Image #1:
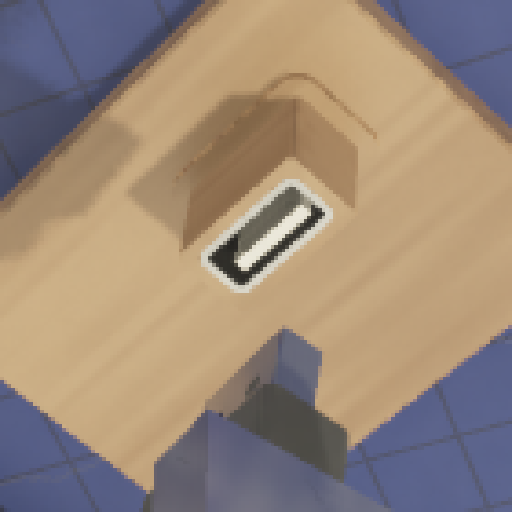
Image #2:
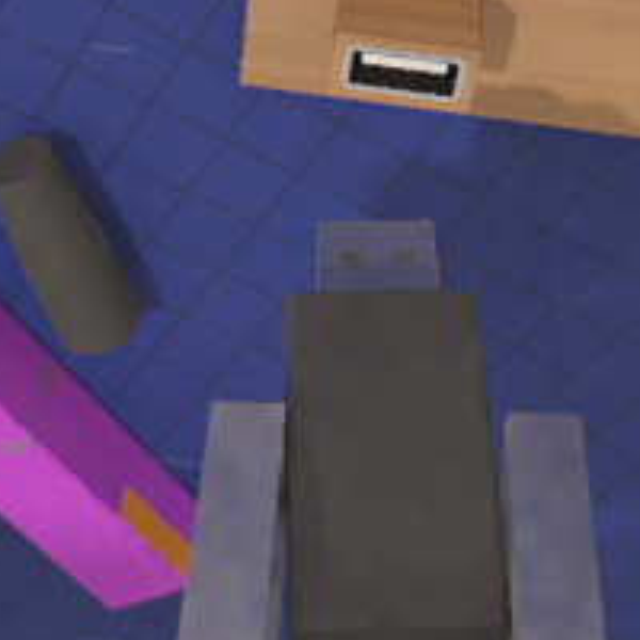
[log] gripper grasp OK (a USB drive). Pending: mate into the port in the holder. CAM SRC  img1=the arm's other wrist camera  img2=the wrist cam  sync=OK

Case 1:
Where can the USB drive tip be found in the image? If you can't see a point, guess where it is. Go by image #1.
x=263, y=377
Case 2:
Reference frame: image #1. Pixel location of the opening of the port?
x=265, y=236
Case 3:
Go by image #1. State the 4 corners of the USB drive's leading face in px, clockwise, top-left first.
x=203, y=402, x=284, y=323, x=324, y=351, x=242, y=428
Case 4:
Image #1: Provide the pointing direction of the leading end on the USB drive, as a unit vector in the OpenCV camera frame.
[0.16, -0.63, 0.76]
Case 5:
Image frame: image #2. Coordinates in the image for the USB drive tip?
x=374, y=234
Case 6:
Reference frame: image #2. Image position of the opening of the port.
x=403, y=73
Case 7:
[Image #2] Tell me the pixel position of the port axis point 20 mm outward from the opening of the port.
x=398, y=190
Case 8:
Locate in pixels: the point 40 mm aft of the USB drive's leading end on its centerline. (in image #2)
x=394, y=556
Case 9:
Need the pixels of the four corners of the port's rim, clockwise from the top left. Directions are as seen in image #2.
x=352, y=49, x=460, y=63, x=453, y=97, x=347, y=83
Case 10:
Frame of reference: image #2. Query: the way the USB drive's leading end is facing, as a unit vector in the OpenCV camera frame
[-0.05, -0.74, 0.67]
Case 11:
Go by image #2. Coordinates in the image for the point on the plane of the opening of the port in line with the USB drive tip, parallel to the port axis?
x=383, y=72
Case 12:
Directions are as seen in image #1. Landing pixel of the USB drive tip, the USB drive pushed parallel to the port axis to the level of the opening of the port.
x=280, y=221
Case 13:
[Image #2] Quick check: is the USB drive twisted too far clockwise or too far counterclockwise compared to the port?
counterclockwise
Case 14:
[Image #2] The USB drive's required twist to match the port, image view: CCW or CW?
CW
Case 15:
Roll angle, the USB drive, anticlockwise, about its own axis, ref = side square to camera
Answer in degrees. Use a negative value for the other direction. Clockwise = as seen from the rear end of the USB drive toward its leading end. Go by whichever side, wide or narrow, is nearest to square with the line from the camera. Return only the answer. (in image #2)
-4.2
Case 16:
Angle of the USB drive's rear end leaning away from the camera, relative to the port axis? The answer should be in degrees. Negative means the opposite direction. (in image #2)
0.6
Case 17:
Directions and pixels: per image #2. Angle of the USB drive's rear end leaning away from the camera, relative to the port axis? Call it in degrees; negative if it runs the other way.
0.6
